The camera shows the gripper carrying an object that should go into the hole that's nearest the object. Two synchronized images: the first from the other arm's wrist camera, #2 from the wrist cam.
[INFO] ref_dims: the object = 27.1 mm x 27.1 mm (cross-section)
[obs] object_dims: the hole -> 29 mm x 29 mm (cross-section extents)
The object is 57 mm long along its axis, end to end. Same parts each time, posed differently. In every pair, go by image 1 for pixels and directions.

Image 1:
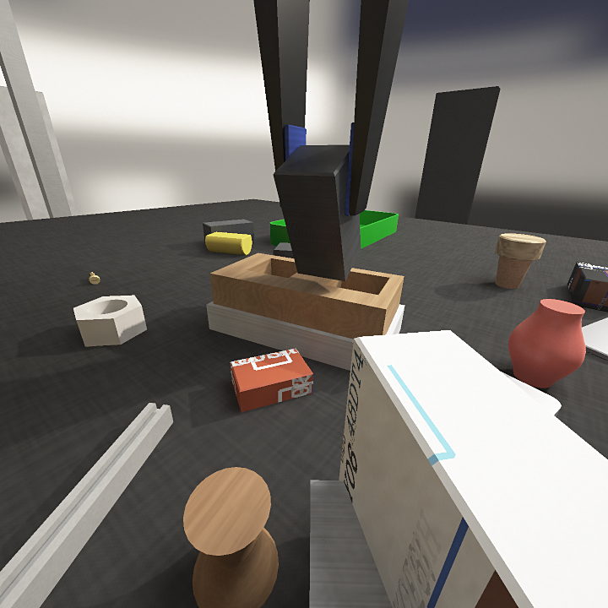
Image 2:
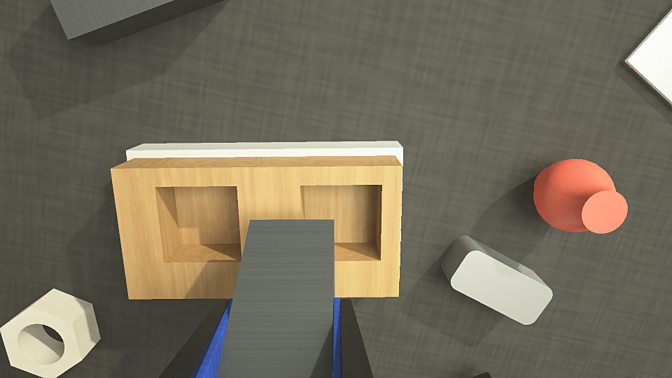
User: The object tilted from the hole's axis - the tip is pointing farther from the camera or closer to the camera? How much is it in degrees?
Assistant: Farther, 24°
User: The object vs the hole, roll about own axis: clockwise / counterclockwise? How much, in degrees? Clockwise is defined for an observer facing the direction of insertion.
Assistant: 0°
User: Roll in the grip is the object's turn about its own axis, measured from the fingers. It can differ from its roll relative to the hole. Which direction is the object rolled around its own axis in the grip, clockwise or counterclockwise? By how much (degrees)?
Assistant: 0°

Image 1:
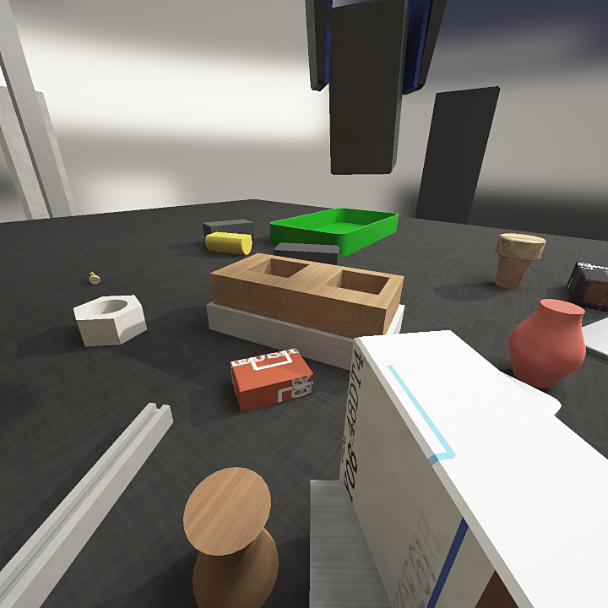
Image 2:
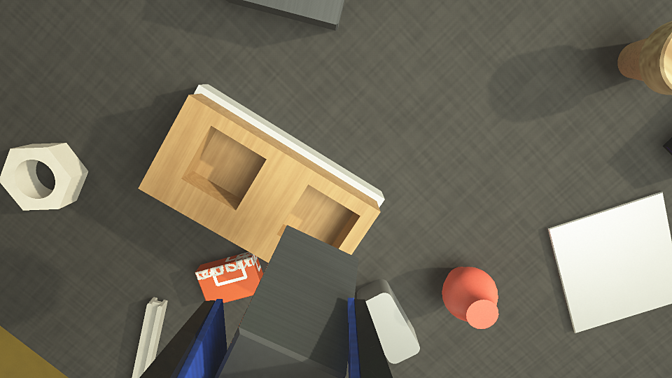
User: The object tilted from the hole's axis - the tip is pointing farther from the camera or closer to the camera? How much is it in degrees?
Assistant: Farther, 8°
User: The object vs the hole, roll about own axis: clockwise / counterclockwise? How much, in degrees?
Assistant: Counterclockwise, 7°
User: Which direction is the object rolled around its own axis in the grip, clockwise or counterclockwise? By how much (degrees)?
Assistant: Clockwise, 26°

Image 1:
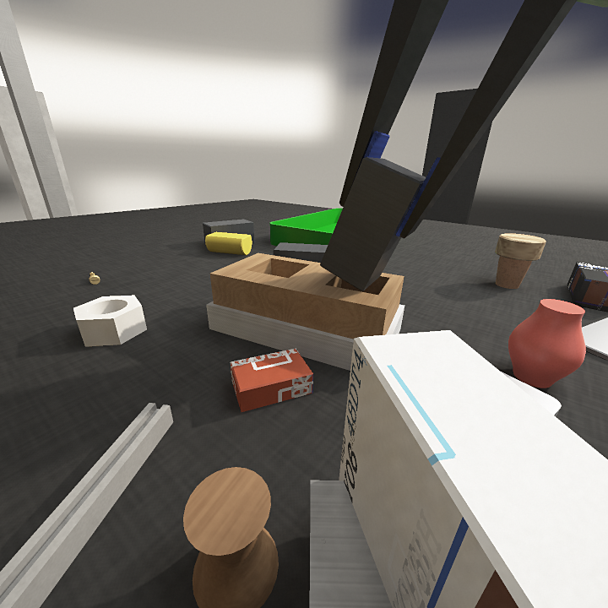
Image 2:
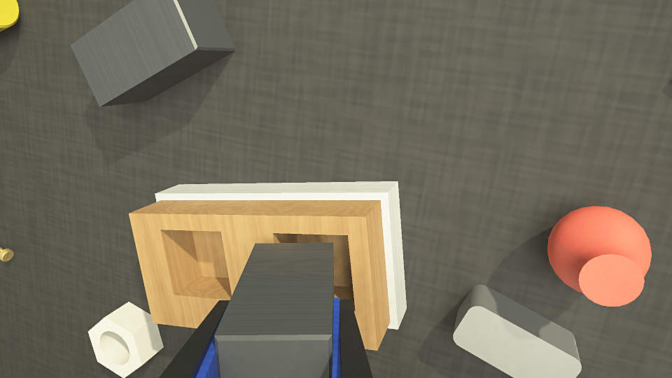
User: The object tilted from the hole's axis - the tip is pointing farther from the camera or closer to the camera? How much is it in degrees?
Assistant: Farther, 7°
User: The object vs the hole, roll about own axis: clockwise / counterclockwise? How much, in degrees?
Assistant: Clockwise, 5°
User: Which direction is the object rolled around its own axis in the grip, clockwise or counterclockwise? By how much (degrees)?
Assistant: 0°

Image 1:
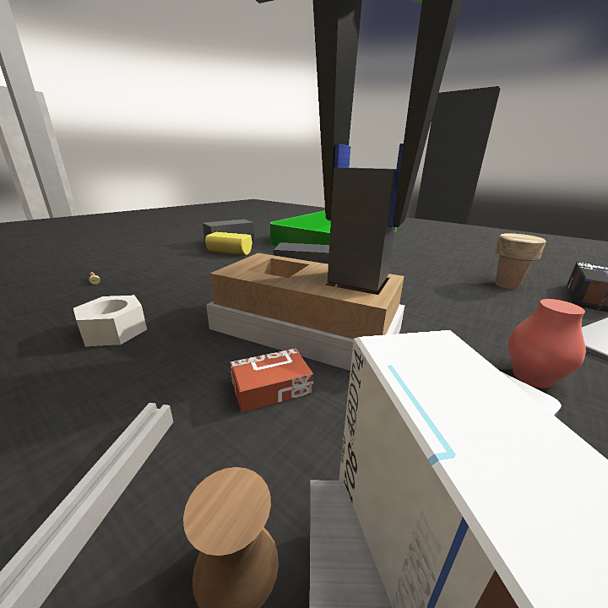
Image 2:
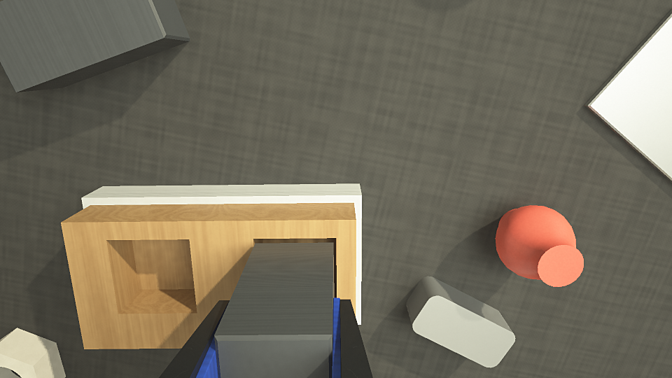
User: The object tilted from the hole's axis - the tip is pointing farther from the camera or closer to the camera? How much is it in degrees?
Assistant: 0°
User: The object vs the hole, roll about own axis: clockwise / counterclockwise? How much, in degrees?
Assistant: 0°
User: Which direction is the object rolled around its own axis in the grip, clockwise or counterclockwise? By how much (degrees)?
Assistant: 0°

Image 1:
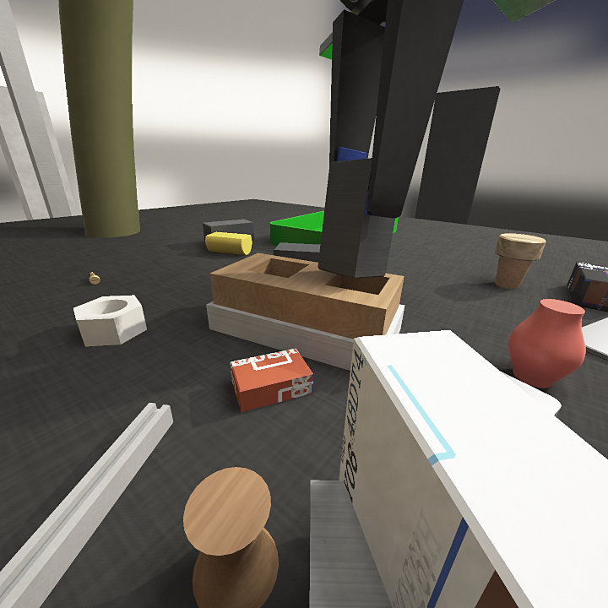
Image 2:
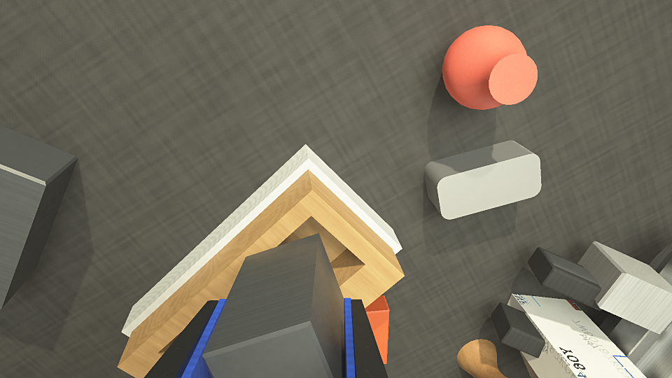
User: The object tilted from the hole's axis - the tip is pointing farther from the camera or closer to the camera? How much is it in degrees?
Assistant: Closer, 10°
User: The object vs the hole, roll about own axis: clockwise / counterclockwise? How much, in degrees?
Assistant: Clockwise, 24°
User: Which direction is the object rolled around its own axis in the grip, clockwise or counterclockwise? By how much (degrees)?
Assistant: Counterclockwise, 19°
